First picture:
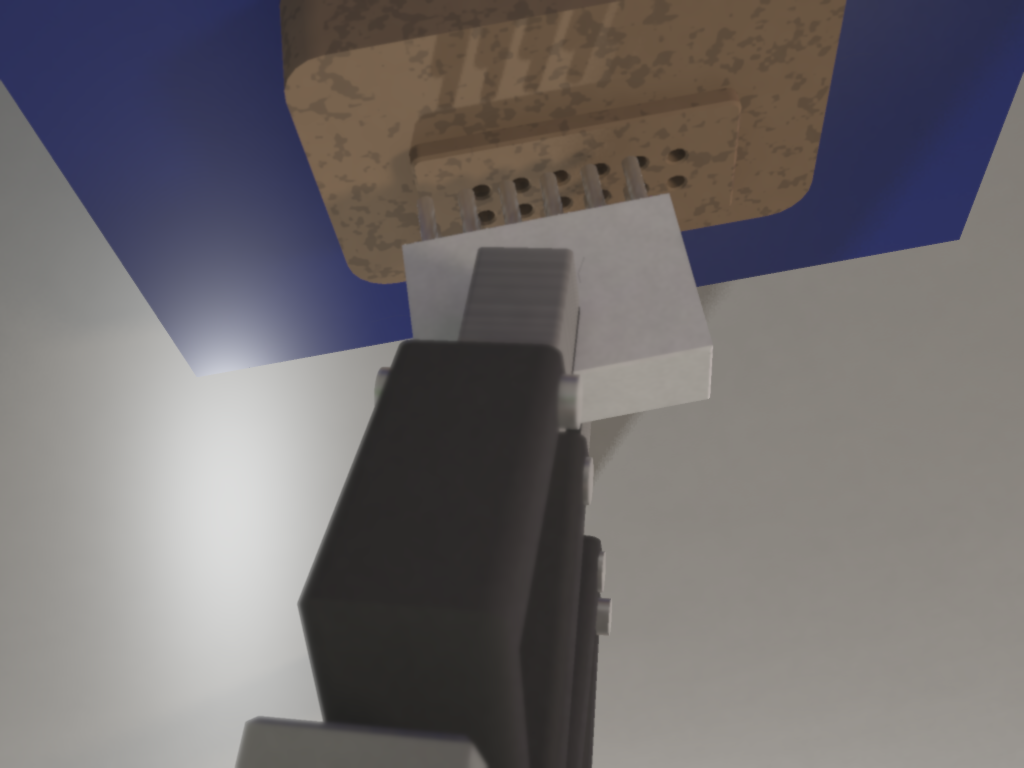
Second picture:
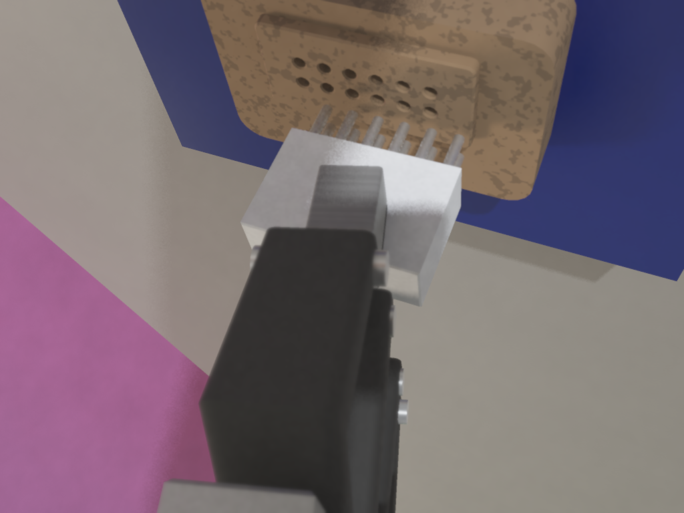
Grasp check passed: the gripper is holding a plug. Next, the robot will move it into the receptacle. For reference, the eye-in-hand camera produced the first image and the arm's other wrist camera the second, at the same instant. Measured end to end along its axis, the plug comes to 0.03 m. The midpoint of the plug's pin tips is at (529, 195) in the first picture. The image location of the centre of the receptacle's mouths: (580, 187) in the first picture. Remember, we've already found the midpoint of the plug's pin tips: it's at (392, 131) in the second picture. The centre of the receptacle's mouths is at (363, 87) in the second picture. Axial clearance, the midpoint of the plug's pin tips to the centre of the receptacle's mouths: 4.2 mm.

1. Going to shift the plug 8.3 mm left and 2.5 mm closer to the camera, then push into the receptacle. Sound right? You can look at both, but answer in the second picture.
Yes. It's already straight, so go ahead.
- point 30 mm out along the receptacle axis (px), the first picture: (625, 382)
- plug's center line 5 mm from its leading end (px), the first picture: (535, 226)
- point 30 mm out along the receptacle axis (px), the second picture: (298, 217)
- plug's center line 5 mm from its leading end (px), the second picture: (383, 152)
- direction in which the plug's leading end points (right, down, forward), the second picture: [0.38, -0.82, 0.44]
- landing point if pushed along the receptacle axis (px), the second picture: (400, 115)
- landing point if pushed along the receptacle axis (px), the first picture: (524, 170)
